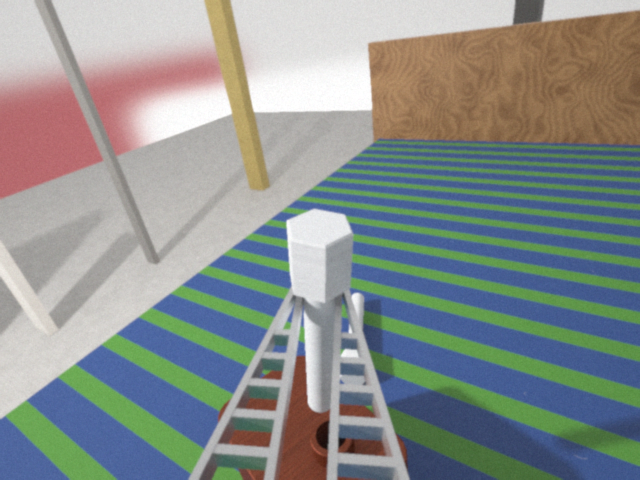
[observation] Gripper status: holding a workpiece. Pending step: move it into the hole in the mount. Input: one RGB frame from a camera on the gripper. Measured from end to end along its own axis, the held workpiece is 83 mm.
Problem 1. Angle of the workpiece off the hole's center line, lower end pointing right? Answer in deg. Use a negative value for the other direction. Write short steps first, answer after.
Lower end at (320, 400)
50 mm back along its center line: (319, 312)
If it were straight, that would be at (301, 303)
The difference has a component of 16.4 px right
At about 3.07 px/mm, that's 16.4 / 3.07 = 5.3 mm
Its upper end leans asin(5.3 / 50) = 6° that way, so its lower end points left
Answer: -6
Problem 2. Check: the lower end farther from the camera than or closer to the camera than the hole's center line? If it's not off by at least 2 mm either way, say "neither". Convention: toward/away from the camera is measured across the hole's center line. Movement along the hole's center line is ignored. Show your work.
Lower end at (320, 400), hole at (331, 434)
Gap along the axis ≈ 13.9 mm
Pushed straight in, it lands at (325, 421)
Its miss has a component of 13.9 px farther from the camera
Scale that way ≈ 2.27 px/mm
Offset = 13.9 / 2.27 = 6.1 mm
Answer: Farther
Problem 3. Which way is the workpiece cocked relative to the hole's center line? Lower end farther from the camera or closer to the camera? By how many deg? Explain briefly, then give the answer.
Lower end at (320, 400)
50 mm back along its center line: (319, 312)
If it were straight, that would be at (301, 303)
The difference has a component of 11.3 px closer to the camera
At about 1.99 px/mm, that's 11.3 / 1.99 = 5.7 mm
Its upper end leans asin(5.7 / 50) = 7° that way, so its lower end points farther from the camera
Answer: 7° farther
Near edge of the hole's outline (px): (334, 449)
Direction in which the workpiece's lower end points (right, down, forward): [0.02, 0.81, 0.59]
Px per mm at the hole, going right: 2.5
